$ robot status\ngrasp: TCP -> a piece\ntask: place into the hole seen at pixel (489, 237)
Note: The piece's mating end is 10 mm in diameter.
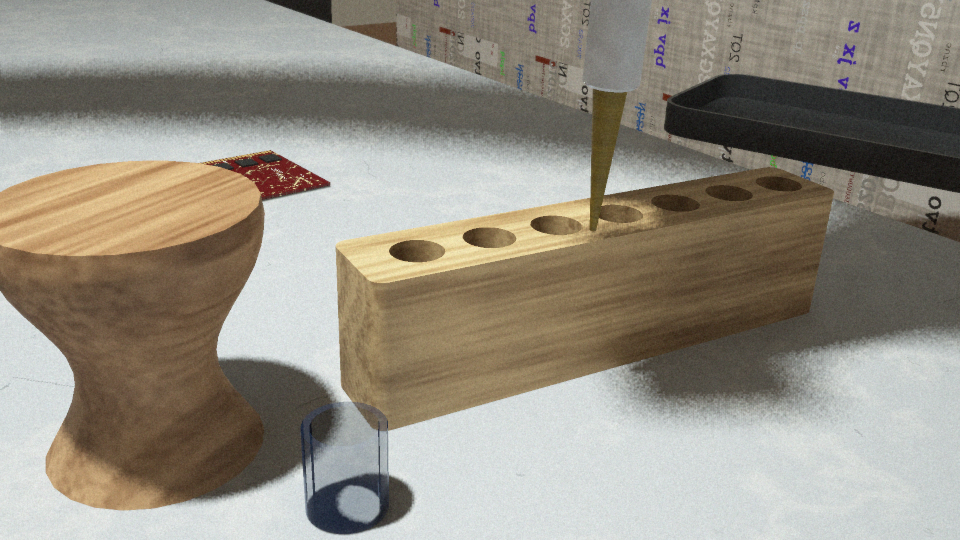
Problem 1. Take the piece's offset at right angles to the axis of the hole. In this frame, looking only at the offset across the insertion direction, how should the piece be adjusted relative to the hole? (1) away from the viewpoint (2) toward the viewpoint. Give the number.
1

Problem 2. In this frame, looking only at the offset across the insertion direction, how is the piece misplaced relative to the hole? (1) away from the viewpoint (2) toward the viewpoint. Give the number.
2

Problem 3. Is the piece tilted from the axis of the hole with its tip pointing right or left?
left

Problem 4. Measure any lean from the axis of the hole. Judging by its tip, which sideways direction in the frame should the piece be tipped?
Right

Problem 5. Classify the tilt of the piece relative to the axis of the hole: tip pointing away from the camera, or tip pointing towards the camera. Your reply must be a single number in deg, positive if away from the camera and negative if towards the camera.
2

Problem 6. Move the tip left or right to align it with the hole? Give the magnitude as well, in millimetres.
left, 31.6 mm

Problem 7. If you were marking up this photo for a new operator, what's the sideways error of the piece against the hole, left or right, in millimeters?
Right, 31.6 mm

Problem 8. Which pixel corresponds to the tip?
(592, 229)

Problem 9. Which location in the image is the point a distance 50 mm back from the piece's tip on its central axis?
(612, 66)

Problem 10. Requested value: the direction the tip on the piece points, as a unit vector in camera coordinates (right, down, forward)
[-0.06, 0.89, 0.45]

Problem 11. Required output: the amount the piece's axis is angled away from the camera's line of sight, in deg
66°

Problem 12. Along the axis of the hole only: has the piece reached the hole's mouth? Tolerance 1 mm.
no

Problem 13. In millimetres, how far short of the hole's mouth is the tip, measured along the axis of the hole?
6.3 mm

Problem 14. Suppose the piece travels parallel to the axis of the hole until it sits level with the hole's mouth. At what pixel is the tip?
(591, 248)

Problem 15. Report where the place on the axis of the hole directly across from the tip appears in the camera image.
(490, 218)

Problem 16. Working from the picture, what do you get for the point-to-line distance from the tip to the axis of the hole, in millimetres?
31.9 mm
